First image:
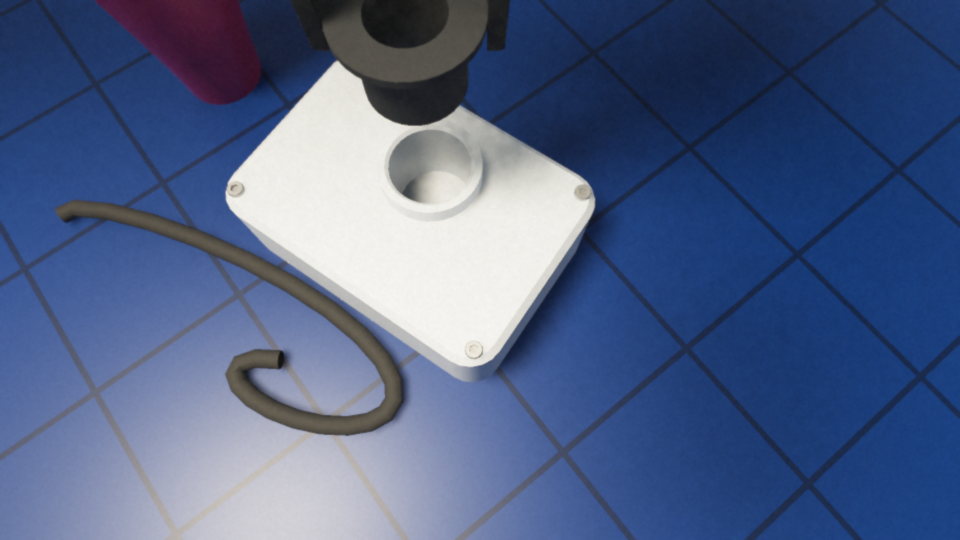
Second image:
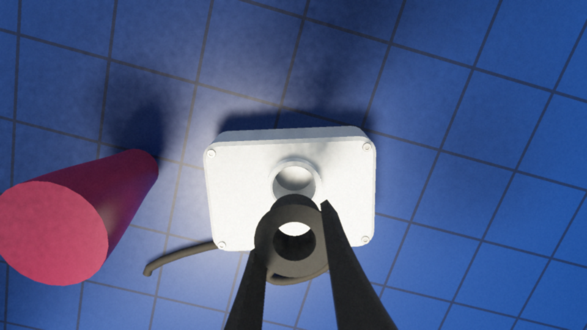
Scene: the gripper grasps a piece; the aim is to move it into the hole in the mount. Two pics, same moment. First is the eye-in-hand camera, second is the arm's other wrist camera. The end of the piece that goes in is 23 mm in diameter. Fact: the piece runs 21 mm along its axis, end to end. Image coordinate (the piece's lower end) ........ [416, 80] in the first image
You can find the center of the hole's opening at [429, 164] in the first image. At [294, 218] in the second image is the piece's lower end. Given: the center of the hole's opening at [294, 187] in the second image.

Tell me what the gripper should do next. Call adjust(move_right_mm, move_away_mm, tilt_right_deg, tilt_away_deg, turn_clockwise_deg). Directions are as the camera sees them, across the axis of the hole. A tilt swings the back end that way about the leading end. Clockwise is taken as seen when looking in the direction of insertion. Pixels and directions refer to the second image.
adjust(-0.1, 0.1, 0, 0, 0)
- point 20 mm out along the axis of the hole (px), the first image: [423, 124]
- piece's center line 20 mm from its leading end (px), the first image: [405, 14]
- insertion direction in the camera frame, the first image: [0.00, 0.32, 0.95]
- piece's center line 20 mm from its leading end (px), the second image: [294, 241]
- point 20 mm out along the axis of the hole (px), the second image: [294, 202]
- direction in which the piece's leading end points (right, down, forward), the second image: [0.00, -0.30, 0.95]
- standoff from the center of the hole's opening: 37.5 mm
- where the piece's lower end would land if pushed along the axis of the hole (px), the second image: [294, 187]
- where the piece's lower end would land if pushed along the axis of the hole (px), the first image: [430, 164]

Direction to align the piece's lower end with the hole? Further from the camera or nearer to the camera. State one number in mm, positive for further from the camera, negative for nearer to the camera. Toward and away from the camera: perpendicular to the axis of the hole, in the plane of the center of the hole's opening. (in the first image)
0.0
